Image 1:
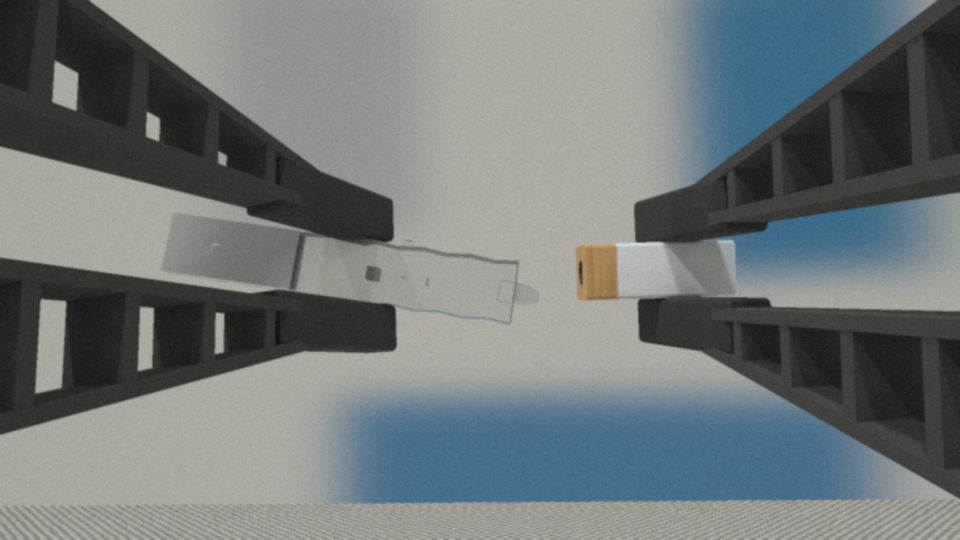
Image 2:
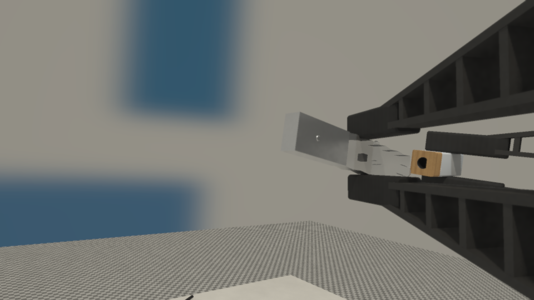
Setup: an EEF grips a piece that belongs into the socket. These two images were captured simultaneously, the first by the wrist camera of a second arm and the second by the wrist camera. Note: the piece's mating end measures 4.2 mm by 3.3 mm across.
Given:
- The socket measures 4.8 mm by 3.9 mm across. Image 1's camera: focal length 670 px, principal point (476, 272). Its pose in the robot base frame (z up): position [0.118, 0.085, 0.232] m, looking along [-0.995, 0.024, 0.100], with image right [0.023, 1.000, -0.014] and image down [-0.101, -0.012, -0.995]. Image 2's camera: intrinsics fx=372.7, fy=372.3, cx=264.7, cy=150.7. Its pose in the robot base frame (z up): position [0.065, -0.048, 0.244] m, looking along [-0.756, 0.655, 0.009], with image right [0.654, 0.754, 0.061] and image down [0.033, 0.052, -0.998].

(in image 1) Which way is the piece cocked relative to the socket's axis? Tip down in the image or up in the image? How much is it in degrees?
down, 10°

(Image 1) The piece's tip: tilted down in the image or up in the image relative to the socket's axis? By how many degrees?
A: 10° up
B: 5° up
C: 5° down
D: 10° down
D

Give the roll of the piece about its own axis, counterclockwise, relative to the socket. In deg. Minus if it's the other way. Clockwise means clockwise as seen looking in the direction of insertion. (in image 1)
+8

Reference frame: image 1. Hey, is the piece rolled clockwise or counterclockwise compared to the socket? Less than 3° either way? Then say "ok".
counterclockwise

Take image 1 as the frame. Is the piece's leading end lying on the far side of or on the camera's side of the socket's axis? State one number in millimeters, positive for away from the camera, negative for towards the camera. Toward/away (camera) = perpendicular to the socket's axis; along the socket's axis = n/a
+1.0

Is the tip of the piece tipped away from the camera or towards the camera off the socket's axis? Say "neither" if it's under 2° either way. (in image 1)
neither
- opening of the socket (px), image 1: (581, 273)
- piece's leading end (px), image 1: (538, 296)
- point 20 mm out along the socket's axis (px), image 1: (478, 276)
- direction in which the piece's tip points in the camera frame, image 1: [0.99, 0.14, 0.01]
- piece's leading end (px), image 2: (409, 172)
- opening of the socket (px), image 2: (422, 163)
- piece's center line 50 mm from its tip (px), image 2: (335, 147)
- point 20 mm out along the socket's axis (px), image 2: (398, 162)
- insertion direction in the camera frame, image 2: [0.76, 0.03, 0.65]
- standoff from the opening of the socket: 8.3 mm
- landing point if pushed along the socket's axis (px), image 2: (419, 172)
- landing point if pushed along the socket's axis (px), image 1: (580, 295)
